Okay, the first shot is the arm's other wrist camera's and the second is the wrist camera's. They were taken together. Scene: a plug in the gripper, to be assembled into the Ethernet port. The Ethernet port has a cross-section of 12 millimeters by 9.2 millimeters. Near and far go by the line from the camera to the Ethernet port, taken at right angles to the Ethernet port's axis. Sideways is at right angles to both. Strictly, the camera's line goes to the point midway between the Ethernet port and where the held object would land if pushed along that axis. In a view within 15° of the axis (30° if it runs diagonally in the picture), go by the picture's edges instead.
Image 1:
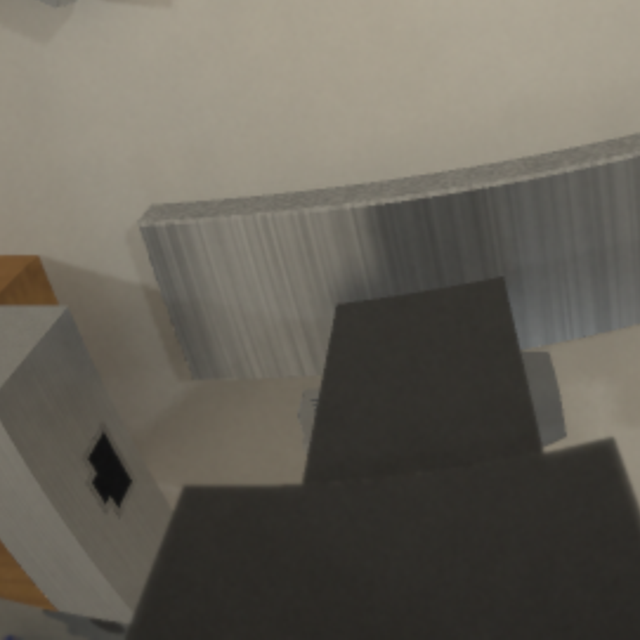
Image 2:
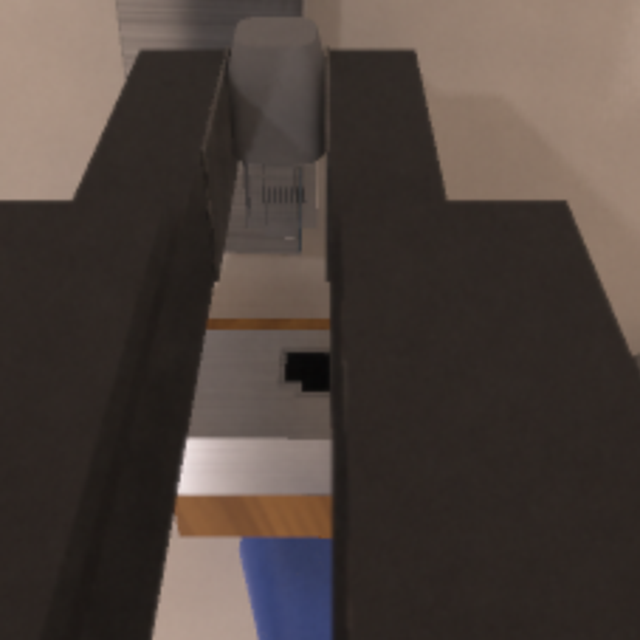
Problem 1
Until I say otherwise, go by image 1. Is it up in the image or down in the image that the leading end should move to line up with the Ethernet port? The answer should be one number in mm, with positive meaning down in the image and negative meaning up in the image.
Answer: 6
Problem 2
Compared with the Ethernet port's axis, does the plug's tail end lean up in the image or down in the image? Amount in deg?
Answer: 0.0 degrees
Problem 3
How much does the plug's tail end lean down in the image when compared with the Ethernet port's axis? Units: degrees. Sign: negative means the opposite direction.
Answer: 0.0
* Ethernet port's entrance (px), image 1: (110, 470)
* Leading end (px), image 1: (310, 431)
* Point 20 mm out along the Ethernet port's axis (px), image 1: (226, 475)
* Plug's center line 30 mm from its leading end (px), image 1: (521, 402)
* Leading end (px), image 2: (283, 217)
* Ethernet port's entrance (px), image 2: (316, 367)
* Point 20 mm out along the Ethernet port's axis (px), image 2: (315, 291)
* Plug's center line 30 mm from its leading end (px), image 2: (277, 61)
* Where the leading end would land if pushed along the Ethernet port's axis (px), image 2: (288, 353)
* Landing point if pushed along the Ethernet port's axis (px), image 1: (104, 432)
